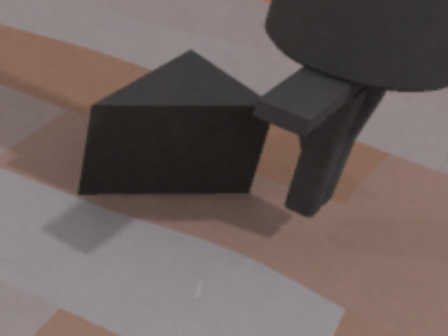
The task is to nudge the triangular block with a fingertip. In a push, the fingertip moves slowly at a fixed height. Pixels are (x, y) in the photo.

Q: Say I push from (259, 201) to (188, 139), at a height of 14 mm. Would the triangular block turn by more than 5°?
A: Yes.
